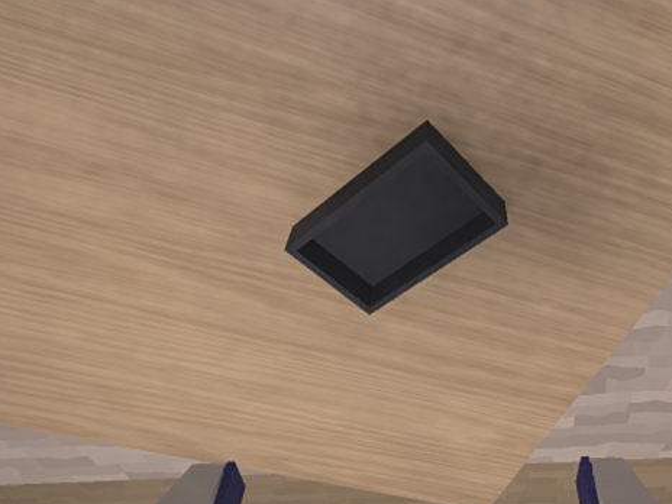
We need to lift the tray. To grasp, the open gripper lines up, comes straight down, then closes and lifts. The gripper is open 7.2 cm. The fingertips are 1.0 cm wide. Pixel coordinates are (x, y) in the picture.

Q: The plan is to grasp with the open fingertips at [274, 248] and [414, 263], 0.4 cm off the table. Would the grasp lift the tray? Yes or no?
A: No
